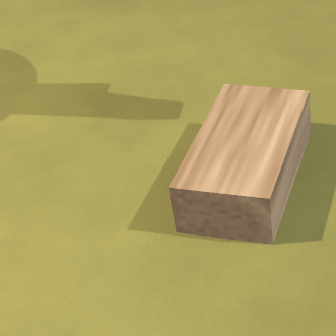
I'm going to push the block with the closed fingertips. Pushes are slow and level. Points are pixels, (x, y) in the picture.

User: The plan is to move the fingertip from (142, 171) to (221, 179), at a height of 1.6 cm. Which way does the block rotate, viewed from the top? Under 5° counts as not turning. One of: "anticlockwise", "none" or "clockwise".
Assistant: anticlockwise
